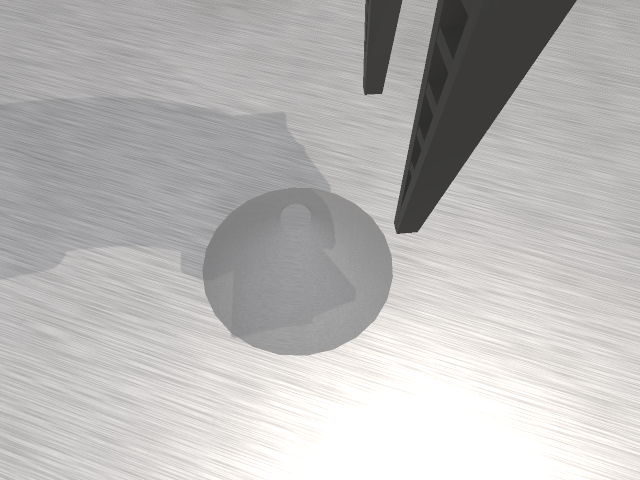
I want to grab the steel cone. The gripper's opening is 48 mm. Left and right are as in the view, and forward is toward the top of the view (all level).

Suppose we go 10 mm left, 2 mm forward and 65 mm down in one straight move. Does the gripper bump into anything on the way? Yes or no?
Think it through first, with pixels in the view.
Path of the gripper's tip: (387, 152) to (340, 257)
Height above the table: 63 mm to -2 mm
After 55 mm, a finger hits the steel cone at (348, 302).
Answer: Yes
